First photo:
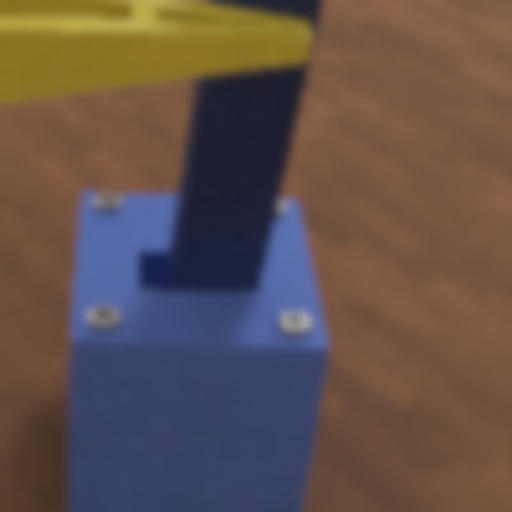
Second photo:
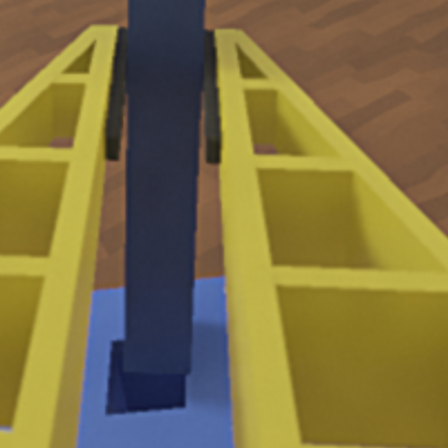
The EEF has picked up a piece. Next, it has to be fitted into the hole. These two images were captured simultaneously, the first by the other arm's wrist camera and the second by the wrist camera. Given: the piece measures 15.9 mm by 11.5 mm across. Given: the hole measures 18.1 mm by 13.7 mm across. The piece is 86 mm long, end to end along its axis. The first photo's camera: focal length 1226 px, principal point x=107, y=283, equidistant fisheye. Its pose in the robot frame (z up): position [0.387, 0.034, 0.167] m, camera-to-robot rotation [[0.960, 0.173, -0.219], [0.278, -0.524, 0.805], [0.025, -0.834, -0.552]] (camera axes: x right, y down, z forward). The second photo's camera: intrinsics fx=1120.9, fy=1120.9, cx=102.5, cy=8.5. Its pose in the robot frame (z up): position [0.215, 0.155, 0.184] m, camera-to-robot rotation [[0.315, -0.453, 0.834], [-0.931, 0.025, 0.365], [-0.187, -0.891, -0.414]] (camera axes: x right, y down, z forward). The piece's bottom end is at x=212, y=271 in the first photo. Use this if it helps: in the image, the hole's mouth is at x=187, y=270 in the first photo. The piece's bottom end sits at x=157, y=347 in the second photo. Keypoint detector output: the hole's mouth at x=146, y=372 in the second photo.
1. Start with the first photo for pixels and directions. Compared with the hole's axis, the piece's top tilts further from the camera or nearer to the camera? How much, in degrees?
nearer, 10°
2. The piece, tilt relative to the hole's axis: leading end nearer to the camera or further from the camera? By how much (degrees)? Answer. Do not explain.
further, 10°
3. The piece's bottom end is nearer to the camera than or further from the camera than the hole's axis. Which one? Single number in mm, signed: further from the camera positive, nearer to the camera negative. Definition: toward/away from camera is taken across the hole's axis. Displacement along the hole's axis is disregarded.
-1.7
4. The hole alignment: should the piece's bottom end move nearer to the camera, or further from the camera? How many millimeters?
further, 1.7 mm
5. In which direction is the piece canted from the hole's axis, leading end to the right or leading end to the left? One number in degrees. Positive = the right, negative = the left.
-4
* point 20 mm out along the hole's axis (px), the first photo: x=194, y=175
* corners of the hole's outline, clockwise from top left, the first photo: x=138, y=249, x=234, y=252, x=239, y=293, x=138, y=289
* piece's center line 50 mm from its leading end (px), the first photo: x=256, y=40
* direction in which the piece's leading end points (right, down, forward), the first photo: [-0.08, 0.71, 0.70]
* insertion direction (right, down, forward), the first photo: [-0.02, 0.83, 0.55]
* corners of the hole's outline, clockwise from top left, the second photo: x=111, y=340, x=185, y=332, x=185, y=408, x=105, y=415
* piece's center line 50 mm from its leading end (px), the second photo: x=164, y=94
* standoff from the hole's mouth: 1.4 mm
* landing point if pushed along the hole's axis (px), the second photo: x=158, y=353
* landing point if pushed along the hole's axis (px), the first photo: x=212, y=277
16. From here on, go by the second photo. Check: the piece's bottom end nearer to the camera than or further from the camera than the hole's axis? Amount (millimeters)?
further, 4.0 mm
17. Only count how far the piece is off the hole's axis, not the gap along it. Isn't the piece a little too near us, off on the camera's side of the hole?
No
